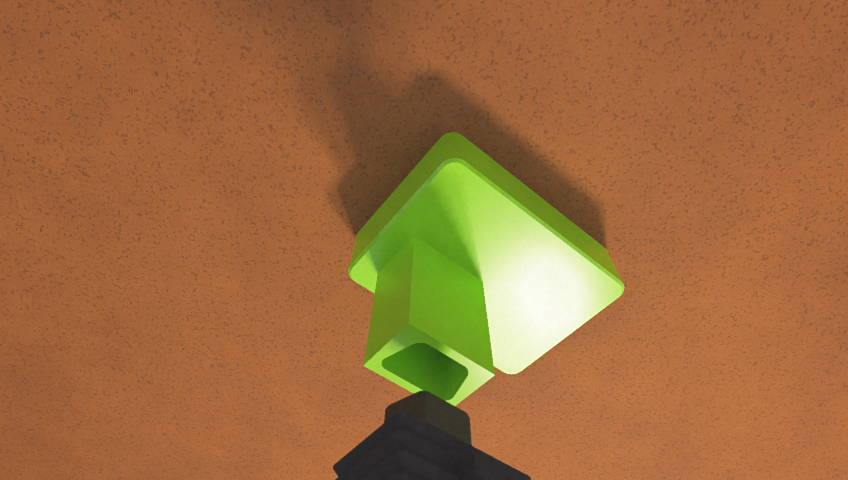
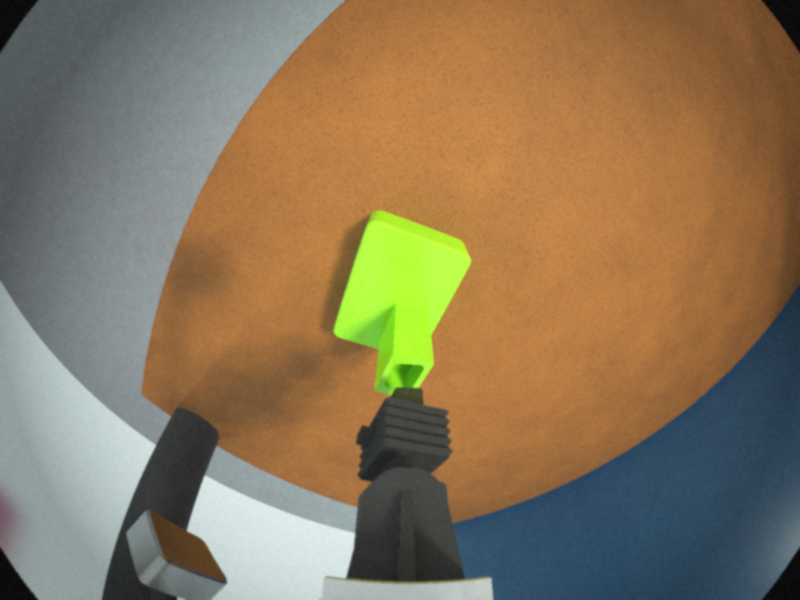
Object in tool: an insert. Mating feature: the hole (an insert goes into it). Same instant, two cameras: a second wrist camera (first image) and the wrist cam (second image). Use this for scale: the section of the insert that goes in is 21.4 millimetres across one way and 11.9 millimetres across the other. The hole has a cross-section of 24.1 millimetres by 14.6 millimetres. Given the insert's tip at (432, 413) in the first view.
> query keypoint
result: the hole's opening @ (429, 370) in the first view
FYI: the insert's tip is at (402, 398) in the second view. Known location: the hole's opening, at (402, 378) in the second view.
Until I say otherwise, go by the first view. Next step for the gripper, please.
It's lined up and straight, so slide it straight in.
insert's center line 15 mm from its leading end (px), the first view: (432, 469)
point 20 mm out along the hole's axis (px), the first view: (428, 434)
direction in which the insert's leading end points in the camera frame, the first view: [0.02, -0.55, 0.84]
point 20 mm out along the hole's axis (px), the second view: (401, 411)
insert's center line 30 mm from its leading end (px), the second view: (401, 457)
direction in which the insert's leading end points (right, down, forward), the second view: [0.02, -0.54, 0.84]
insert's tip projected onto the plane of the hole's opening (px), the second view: (402, 377)
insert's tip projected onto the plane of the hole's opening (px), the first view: (432, 371)
